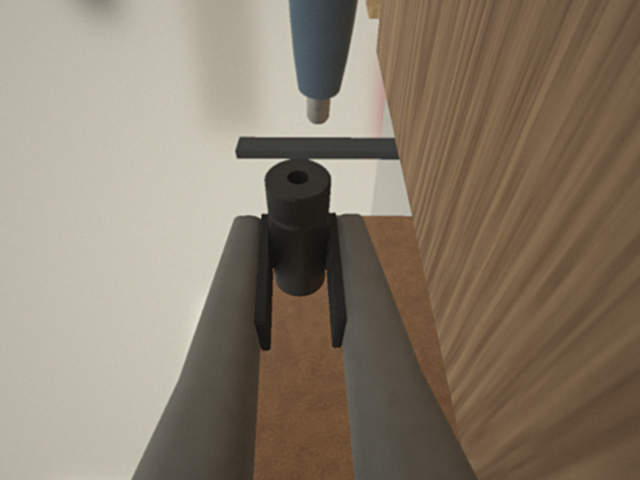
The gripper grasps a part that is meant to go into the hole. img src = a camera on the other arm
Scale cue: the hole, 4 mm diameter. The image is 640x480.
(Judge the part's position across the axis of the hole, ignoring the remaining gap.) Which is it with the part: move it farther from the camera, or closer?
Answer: Move it farther from the camera, 0.7 mm.
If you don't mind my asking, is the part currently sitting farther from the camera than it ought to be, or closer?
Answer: closer
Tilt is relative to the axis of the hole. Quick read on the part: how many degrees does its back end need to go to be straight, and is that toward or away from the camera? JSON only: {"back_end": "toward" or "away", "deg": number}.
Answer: {"back_end": "away", "deg": 8.3}
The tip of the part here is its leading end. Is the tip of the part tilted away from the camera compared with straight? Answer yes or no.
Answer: yes
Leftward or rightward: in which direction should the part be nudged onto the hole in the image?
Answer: Leftward
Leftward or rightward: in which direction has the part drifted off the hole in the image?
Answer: Rightward
